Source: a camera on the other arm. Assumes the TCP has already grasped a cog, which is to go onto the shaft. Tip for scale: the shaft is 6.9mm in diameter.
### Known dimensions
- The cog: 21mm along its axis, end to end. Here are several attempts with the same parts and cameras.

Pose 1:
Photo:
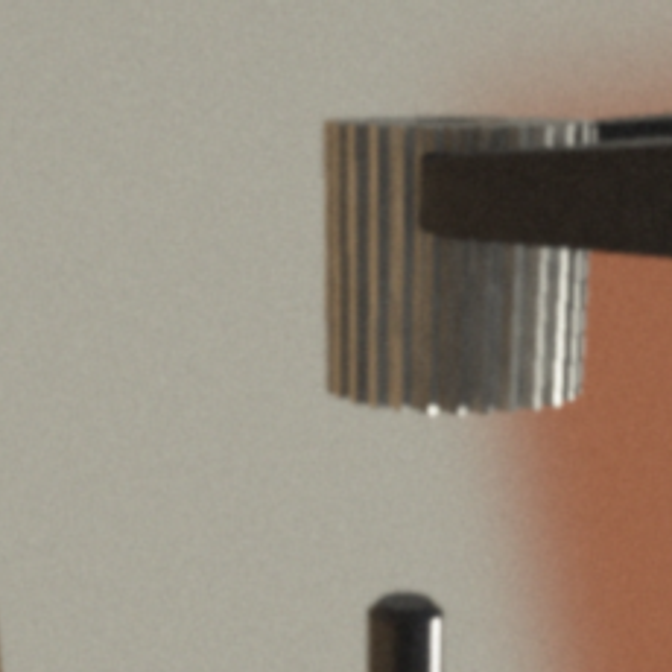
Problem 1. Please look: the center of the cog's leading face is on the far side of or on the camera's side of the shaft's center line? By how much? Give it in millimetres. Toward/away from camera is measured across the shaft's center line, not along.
far side, 2 mm
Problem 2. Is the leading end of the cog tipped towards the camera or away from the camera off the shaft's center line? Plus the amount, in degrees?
0.0 degrees
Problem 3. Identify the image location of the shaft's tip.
(405, 600)

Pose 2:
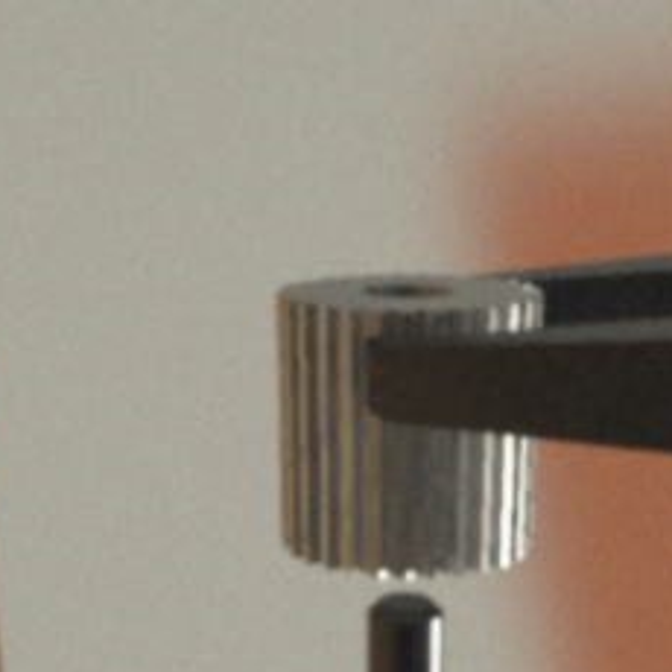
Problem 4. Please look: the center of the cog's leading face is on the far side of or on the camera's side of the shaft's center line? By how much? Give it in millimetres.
0 mm
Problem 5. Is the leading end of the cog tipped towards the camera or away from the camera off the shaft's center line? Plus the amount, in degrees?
0.0 degrees
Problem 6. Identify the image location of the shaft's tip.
(405, 600)

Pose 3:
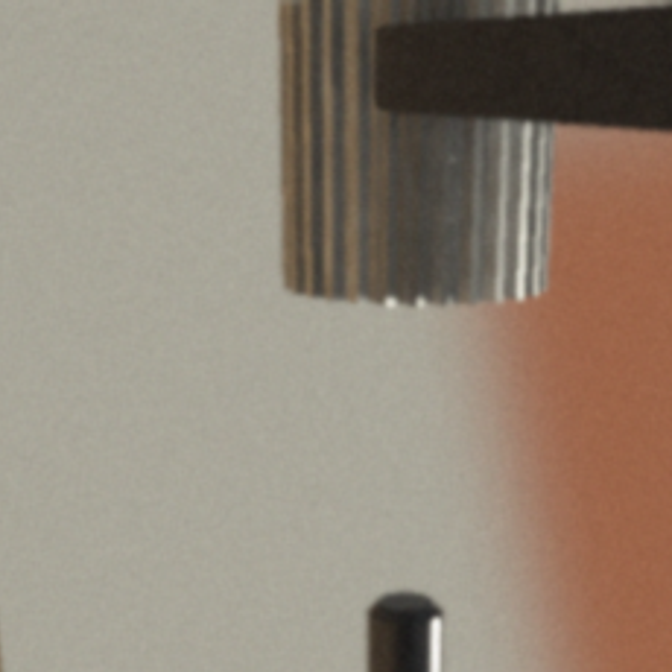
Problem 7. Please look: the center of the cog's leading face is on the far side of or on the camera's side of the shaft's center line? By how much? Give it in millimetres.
far side, 1 mm
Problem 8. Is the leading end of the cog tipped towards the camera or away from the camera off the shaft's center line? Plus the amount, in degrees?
away, 0.1 degrees
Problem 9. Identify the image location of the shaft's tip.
(405, 600)

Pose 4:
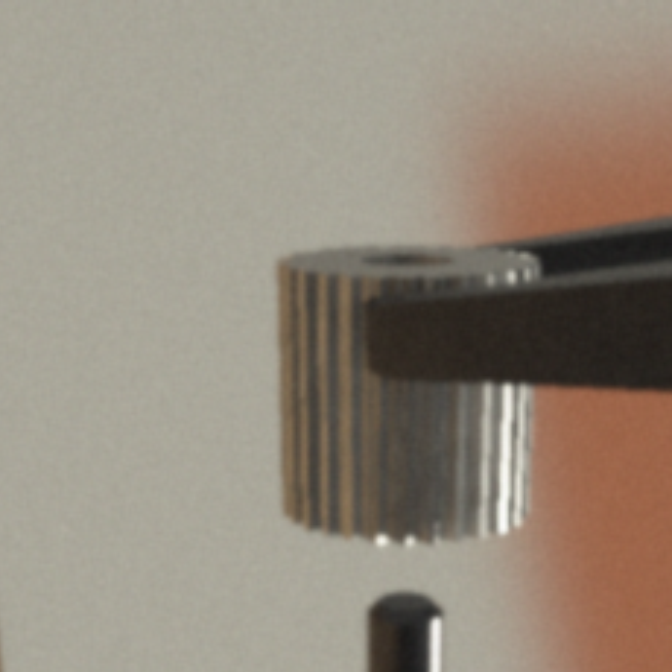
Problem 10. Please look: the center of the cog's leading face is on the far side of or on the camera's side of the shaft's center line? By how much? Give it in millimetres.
far side, 2 mm
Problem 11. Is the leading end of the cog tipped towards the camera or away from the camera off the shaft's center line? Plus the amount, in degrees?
0.0 degrees
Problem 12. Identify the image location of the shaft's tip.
(405, 600)

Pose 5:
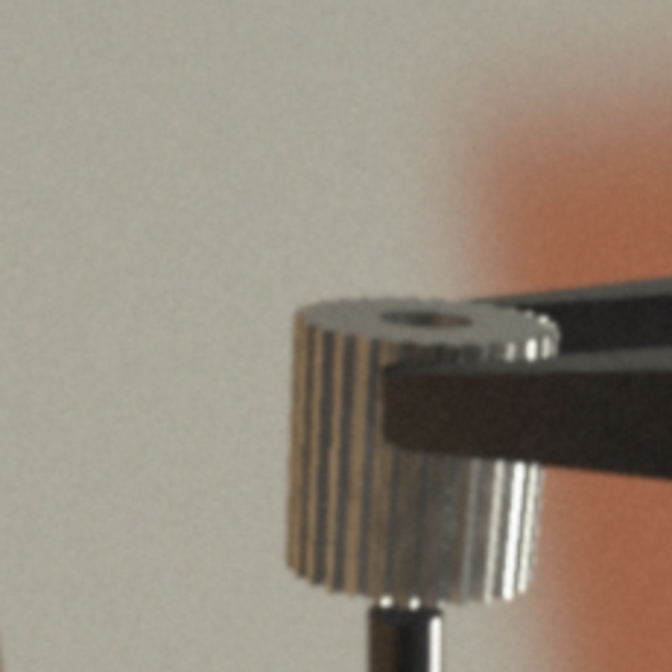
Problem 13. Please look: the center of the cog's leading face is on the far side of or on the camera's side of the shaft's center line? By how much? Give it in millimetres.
0 mm
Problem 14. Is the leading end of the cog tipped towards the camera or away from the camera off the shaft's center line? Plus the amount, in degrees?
away, 0.8 degrees
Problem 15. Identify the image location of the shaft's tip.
(405, 600)
